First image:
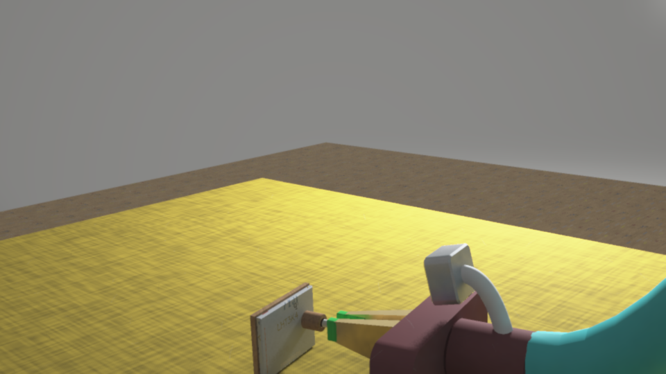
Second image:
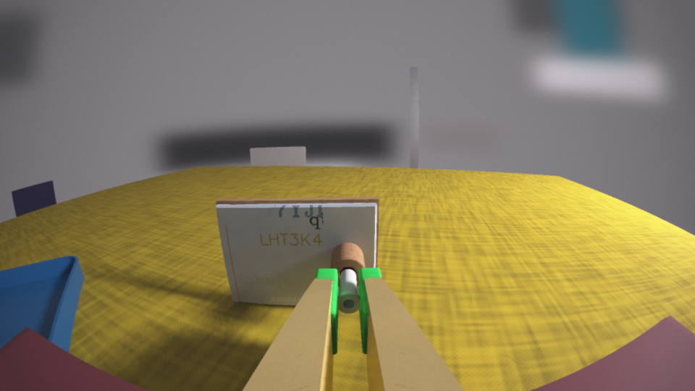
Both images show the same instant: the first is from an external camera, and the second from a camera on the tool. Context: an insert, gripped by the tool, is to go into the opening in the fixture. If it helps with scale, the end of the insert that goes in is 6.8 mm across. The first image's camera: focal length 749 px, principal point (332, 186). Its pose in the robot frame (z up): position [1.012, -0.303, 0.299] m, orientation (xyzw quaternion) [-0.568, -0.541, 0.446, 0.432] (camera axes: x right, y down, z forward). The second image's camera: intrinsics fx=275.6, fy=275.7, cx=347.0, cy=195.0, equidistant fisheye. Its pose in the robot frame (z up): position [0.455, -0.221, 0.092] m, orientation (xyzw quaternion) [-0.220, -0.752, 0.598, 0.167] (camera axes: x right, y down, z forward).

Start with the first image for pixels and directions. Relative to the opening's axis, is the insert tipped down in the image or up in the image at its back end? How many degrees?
Unclear from this view: probably between 23° up and 9° down. A closer look or another angle would help.
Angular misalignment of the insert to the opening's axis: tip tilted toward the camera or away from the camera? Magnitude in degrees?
Can't tell exactly from this view: probably between 24° toward and 8° away. A closer look or another angle would help.
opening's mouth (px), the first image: (322, 322)
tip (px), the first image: (323, 323)
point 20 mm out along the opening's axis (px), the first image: (342, 326)
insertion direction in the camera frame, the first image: [-0.86, -0.08, 0.50]
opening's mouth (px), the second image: (347, 274)
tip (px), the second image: (348, 276)
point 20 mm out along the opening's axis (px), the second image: (348, 300)
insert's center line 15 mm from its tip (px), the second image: (348, 295)
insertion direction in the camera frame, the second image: [-0.01, -0.23, 0.97]
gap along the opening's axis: 1.2 mm
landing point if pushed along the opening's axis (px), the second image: (348, 274)
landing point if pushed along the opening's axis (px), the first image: (322, 322)
